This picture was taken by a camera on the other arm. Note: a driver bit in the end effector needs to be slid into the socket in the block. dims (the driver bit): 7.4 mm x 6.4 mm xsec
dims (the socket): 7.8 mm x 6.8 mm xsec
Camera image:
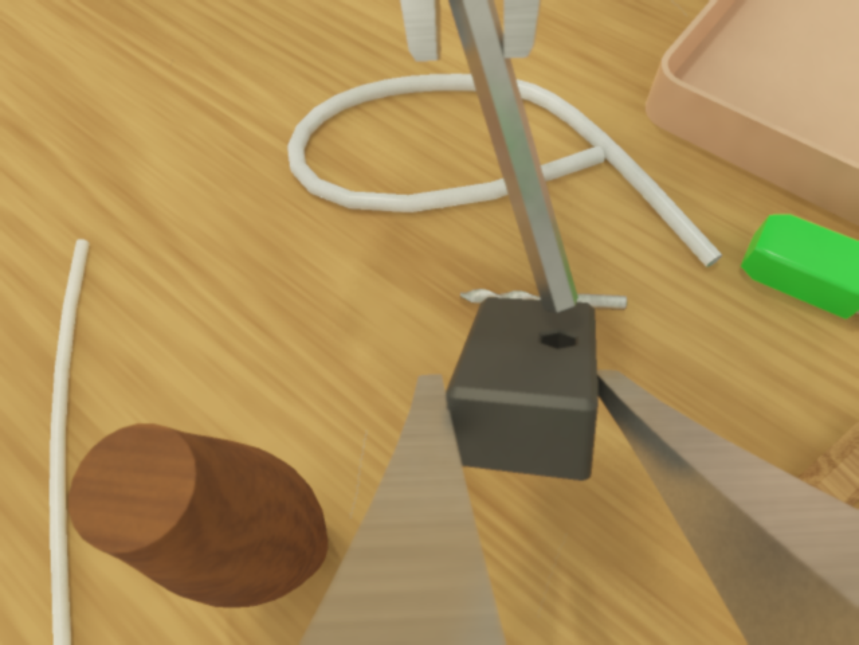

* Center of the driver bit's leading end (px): [561, 305]
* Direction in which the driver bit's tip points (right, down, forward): [0.34, 0.87, 0.36]
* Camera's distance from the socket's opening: 12.1 cm
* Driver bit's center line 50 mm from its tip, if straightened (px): [578, 30]
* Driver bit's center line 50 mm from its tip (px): [485, 50]
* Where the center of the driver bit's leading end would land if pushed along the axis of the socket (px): [560, 328]
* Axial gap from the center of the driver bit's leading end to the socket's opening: 5.2 mm
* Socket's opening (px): [558, 338]
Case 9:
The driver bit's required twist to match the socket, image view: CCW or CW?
CCW
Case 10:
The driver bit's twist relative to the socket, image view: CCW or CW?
CW
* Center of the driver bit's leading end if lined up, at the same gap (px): [559, 314]
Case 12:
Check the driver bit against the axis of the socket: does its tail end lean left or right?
Left
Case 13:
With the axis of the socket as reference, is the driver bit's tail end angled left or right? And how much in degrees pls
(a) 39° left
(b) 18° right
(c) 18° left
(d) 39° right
c
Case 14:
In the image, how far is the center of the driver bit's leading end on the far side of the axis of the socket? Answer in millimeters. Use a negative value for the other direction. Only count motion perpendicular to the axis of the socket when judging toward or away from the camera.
4.6
